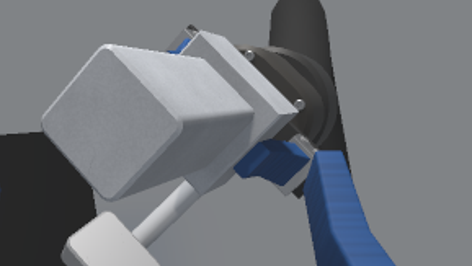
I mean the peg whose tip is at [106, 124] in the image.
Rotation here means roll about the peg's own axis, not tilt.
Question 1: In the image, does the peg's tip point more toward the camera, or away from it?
toward
